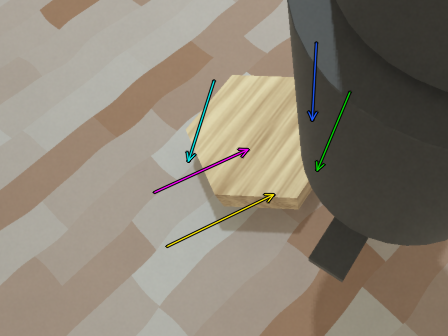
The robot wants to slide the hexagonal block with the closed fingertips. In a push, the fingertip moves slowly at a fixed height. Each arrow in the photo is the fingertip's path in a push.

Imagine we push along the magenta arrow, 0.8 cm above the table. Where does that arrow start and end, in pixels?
From (154, 192) to (247, 149)

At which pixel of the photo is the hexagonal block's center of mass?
(264, 141)

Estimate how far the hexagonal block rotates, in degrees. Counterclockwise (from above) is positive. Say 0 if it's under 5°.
0
